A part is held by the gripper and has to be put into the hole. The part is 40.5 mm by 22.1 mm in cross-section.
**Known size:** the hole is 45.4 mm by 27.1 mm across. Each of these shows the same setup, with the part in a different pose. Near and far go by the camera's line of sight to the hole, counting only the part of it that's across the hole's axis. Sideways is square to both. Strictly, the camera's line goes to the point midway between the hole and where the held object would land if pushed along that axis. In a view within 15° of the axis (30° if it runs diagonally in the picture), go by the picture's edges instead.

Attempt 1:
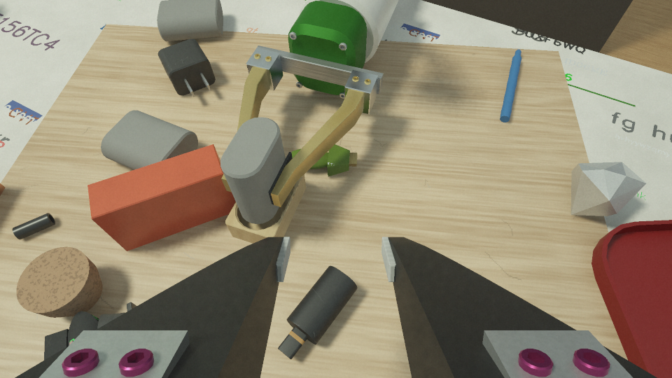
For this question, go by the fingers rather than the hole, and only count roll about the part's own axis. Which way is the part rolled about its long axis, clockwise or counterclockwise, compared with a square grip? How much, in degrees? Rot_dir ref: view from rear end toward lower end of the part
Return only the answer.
0°
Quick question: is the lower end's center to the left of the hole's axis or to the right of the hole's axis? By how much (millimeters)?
0 mm
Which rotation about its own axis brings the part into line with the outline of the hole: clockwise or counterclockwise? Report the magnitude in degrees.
0°
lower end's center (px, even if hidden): (265, 196)

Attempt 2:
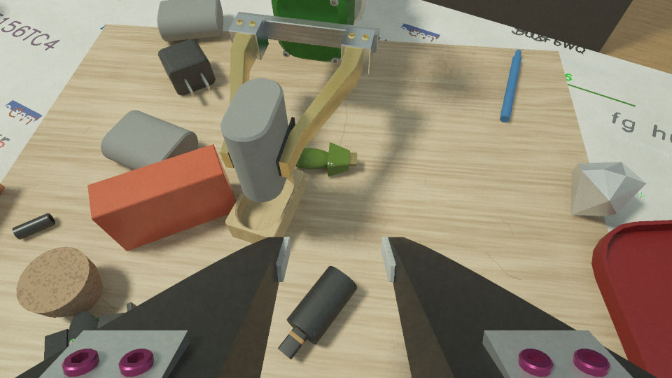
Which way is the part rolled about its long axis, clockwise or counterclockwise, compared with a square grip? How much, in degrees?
0°
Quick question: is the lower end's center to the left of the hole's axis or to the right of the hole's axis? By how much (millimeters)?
right, 5 mm
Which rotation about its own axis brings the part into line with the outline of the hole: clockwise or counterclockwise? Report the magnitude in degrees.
clockwise, 7°
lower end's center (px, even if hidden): (268, 172)

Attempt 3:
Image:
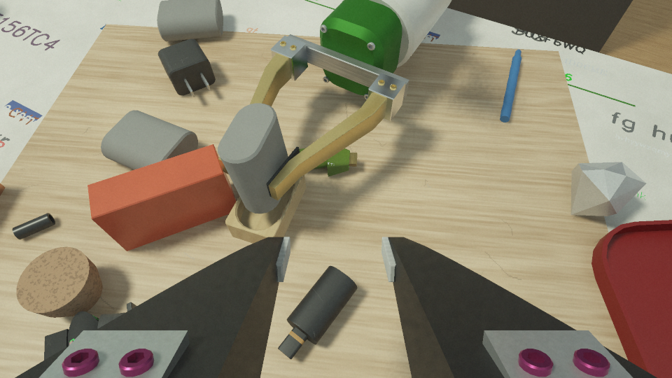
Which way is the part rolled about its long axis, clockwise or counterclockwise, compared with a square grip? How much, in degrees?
counterclockwise, 14°
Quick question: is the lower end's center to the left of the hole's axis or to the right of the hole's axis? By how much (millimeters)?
right, 3 mm
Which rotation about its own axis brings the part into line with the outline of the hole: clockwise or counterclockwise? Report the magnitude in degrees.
clockwise, 2°
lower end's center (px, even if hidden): (268, 186)

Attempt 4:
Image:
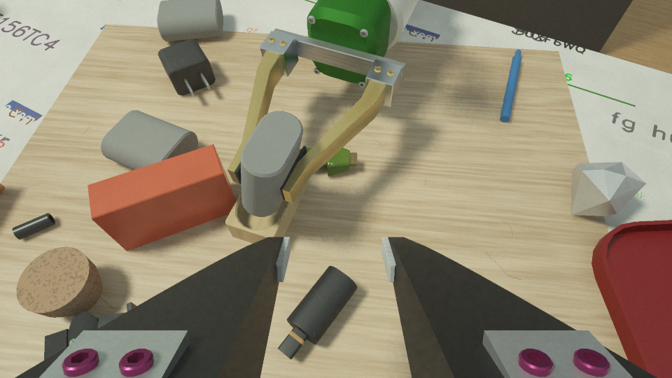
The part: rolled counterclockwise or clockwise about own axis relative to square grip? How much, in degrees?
counterclockwise, 2°
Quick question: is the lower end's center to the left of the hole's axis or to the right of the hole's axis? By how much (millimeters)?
right, 3 mm
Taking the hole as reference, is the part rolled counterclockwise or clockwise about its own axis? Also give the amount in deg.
clockwise, 2°
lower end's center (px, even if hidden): (268, 187)

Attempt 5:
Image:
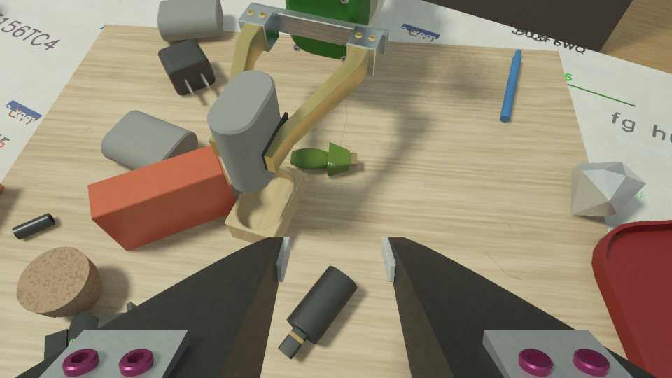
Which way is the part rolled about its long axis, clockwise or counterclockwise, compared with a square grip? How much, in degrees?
0°
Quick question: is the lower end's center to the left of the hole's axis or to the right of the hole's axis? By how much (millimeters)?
right, 2 mm
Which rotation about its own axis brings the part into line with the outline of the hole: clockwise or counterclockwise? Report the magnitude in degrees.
0°
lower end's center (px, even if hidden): (259, 163)

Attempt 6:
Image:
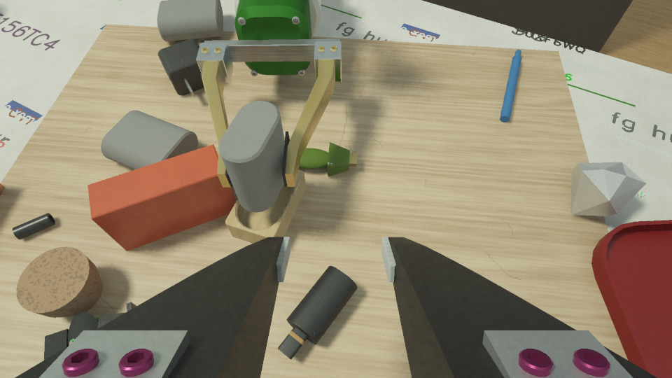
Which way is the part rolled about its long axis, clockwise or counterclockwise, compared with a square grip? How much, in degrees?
clockwise, 19°
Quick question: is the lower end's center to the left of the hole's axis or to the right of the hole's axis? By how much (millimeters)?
right, 1 mm
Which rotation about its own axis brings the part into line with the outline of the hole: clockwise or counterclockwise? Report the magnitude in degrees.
0°
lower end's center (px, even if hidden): (264, 184)

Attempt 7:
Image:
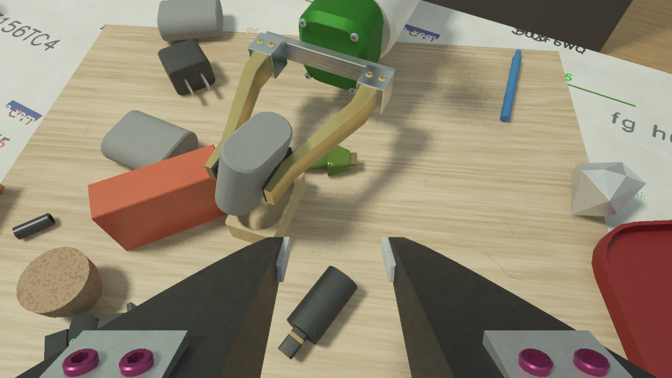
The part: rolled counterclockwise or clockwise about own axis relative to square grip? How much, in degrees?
clockwise, 8°
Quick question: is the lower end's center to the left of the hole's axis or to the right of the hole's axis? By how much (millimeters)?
left, 9 mm
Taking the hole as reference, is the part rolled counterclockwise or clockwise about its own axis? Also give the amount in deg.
clockwise, 14°
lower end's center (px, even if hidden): (246, 188)
